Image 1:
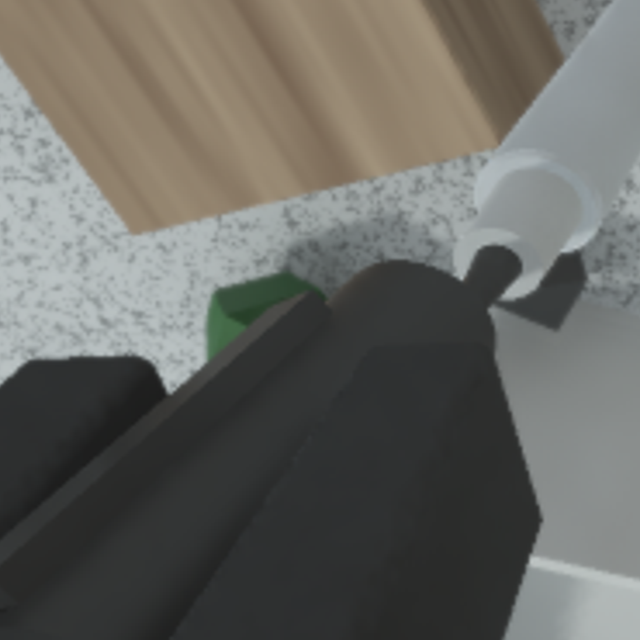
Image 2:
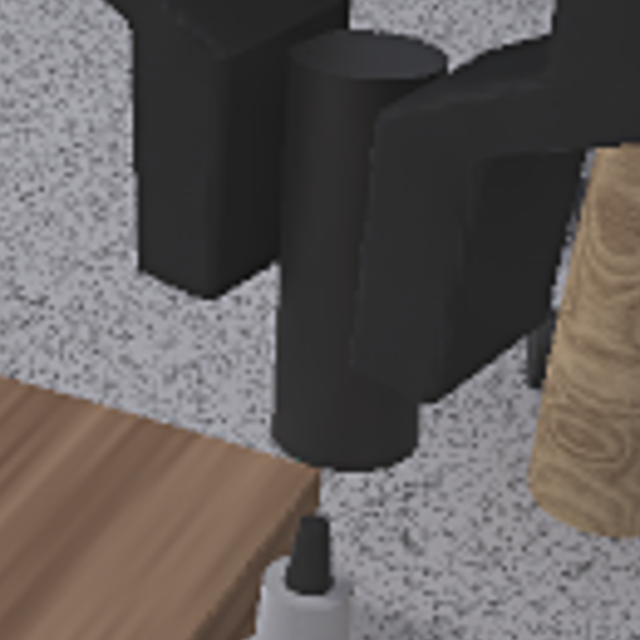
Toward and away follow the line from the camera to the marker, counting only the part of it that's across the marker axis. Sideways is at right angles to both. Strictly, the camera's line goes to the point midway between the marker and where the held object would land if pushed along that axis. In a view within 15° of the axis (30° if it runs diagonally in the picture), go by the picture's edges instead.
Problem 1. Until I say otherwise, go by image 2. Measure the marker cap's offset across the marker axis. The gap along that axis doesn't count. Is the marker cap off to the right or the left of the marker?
It's off to the right.
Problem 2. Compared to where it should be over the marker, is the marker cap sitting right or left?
right
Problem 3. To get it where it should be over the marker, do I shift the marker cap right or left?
left
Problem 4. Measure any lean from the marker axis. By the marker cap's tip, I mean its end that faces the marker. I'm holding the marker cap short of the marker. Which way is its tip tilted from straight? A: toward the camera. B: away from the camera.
A
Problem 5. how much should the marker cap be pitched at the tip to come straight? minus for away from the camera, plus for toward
-6°
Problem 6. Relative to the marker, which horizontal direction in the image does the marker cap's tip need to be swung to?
Left
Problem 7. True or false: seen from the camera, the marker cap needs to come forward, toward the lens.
True
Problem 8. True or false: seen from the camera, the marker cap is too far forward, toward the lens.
False
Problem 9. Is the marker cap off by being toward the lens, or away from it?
Away from the lens, 3.6 mm.
